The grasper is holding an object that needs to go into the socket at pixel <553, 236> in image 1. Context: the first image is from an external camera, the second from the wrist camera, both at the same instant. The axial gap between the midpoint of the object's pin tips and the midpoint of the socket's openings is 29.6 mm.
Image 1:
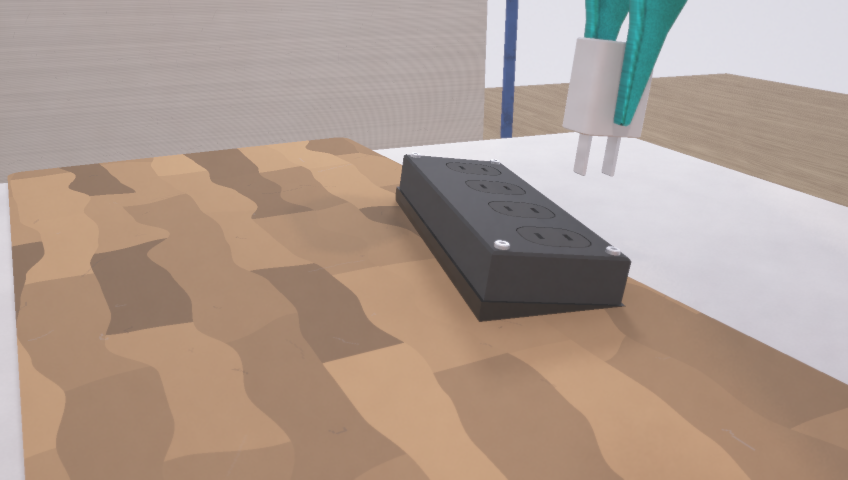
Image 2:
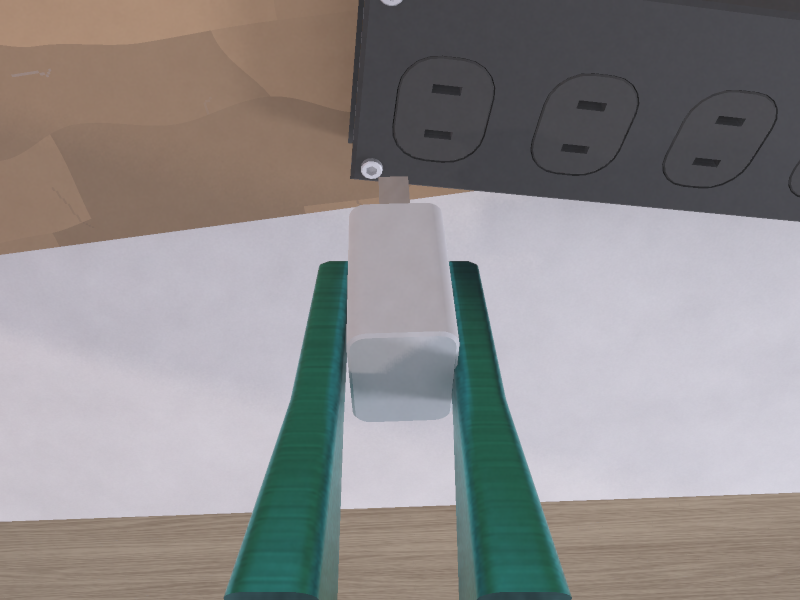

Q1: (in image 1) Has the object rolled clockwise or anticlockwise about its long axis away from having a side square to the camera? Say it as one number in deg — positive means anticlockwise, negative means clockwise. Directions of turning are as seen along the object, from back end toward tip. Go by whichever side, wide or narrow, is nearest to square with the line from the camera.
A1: 35
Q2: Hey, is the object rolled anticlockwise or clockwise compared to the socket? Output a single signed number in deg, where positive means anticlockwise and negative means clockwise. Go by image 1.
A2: 7
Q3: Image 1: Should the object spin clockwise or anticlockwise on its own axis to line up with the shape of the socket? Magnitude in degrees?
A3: clockwise, 7 deg
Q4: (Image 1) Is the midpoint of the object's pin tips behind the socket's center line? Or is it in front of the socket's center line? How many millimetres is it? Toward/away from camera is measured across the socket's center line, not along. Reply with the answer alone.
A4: in front, 8 mm
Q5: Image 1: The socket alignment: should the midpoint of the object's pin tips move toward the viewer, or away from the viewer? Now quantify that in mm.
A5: away, 8 mm
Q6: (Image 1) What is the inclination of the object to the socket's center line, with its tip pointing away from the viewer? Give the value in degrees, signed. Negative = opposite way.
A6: -1
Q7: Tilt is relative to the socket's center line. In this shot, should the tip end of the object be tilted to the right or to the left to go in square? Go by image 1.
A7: It should be tilted to the left.
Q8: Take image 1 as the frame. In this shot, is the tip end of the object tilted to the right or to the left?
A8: It's tilted to the right.
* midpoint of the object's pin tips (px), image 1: (593, 174)
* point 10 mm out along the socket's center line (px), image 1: (558, 213)
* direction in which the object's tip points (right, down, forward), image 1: [-0.11, 0.95, 0.29]
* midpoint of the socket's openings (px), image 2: (442, 113)
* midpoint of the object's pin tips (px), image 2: (393, 201)
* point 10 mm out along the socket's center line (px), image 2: (444, 136)
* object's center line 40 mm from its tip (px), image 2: (400, 341)
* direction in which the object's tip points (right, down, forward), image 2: [-0.04, -0.73, 0.68]
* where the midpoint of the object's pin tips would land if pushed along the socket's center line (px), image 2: (393, 126)
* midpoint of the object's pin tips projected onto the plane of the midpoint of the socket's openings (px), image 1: (577, 247)
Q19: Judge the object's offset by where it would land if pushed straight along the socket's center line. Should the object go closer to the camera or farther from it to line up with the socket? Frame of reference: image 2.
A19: Closer
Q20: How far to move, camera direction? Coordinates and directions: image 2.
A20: 3 mm toward the camera.
